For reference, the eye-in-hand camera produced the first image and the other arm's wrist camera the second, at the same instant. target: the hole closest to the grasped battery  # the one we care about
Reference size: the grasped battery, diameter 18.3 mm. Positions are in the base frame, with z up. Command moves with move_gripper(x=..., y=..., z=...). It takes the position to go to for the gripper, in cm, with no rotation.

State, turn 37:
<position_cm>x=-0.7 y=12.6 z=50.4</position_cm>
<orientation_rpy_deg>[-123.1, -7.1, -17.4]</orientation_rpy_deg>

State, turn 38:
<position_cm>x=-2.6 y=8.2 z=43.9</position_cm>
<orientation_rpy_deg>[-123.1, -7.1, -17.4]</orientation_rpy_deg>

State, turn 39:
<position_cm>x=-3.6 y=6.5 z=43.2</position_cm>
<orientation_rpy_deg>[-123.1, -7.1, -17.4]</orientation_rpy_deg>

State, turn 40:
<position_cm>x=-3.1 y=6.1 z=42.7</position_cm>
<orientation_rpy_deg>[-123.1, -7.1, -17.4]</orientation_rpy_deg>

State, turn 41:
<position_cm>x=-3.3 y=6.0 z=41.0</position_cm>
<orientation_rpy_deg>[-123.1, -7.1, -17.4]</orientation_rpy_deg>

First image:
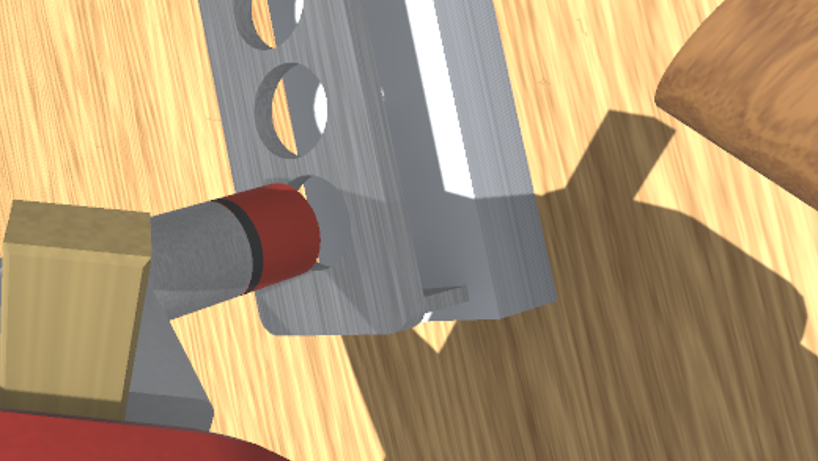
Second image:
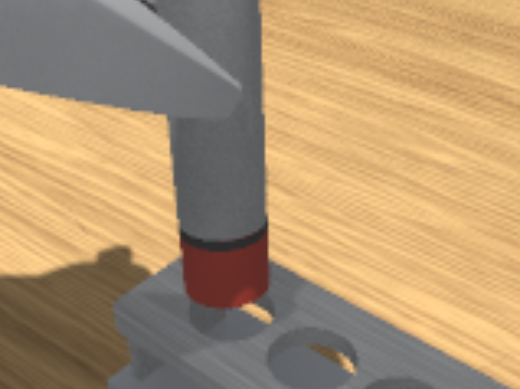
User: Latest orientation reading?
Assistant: [-123.1, -7.1, -17.4]
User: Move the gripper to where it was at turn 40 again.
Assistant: move_gripper(x=-3.1, y=6.1, z=42.7)
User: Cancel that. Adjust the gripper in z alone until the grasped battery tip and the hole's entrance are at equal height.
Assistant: move_gripper(x=-3.3, y=6.0, z=40.2)
